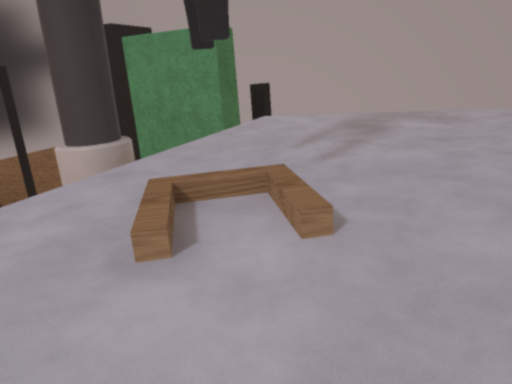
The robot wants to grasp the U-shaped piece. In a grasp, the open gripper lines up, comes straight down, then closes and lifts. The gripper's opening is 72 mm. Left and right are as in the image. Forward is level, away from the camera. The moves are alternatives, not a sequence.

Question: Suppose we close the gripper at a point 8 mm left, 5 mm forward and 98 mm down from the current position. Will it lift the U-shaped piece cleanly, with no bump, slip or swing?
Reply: Yes

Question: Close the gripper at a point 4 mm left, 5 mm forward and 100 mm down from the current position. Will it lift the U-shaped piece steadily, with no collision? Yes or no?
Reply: Yes

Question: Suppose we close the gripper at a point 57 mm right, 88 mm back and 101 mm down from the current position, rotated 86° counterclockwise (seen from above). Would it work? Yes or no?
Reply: Yes

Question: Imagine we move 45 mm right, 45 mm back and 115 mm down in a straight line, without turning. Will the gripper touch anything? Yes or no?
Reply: Yes

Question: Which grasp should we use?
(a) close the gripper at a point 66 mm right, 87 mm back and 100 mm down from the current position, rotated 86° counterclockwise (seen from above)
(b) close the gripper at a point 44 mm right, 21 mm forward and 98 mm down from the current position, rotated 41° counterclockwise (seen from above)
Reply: (a)

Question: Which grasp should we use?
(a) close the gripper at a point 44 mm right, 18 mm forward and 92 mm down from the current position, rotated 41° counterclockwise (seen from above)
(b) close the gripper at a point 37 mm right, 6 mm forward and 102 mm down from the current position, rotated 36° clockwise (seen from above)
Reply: (b)

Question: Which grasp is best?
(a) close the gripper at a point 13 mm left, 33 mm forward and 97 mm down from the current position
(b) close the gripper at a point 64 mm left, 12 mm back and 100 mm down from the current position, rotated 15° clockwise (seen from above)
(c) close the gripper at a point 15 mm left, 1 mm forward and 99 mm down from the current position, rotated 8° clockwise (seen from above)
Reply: (c)

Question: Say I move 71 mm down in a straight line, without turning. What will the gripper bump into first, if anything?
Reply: Nothing

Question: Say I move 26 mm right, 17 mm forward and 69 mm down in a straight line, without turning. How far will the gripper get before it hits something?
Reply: All the way
